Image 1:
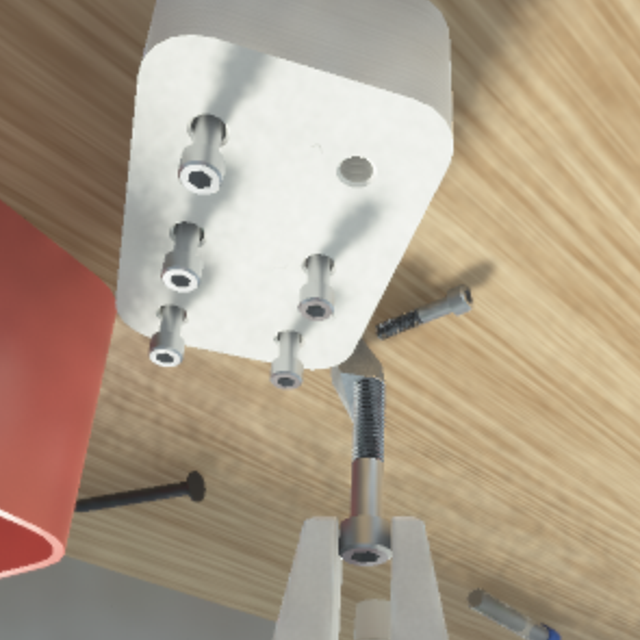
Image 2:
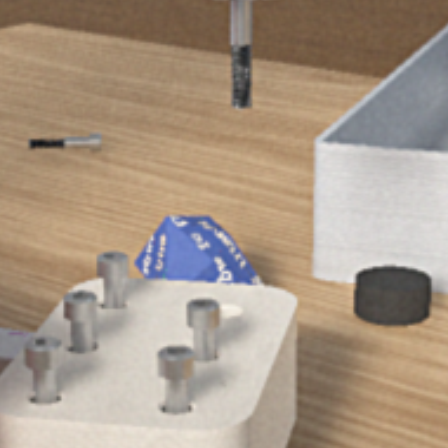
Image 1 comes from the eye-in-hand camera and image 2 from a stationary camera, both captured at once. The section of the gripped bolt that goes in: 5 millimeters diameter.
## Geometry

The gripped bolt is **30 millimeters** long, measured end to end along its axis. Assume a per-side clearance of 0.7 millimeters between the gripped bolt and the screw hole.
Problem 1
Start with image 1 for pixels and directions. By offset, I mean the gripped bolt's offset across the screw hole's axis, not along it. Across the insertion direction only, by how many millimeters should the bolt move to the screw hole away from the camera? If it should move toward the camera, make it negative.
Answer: +1.5 mm
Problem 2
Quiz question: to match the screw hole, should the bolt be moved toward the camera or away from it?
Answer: Away from it
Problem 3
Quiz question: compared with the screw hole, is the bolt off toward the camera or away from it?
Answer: Toward it
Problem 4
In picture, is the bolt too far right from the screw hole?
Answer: Yes
